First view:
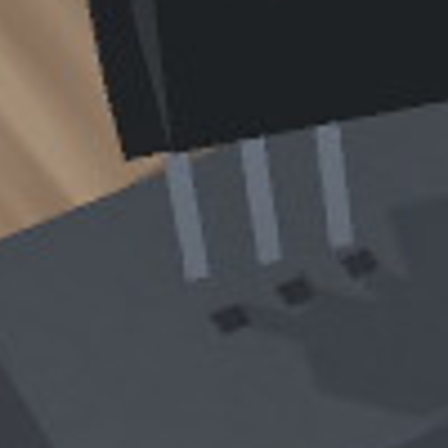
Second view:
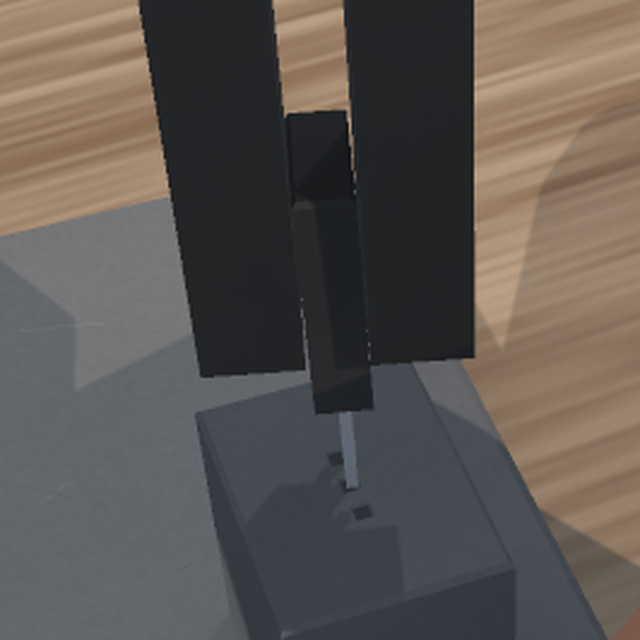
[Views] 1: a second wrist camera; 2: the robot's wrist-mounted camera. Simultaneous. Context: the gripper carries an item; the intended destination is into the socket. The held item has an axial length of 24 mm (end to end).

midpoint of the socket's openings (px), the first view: [296, 288]
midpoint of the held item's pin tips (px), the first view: [268, 253]
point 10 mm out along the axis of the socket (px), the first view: [274, 88]
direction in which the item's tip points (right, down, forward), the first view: [0.02, 0.59, 0.80]
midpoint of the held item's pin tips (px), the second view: [349, 454]
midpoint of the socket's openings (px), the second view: [349, 483]
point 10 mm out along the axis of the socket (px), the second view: [339, 374]
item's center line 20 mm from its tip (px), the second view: [324, 207]
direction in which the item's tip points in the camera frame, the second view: [0.00, 0.64, 0.77]
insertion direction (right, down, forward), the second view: [-0.01, 0.62, 0.78]
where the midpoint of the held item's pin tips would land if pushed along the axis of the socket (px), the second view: [351, 474]
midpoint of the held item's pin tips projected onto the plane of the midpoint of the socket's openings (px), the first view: [272, 289]
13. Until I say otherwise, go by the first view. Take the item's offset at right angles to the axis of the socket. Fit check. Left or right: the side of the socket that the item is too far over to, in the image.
Left
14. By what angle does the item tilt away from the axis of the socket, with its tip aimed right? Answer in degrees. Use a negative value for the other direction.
1.4
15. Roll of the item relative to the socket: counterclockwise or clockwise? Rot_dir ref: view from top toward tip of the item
clockwise
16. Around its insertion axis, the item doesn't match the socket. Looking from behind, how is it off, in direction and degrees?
Clockwise by 14.7°
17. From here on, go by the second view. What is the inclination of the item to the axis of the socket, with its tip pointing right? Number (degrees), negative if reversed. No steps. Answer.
0.5
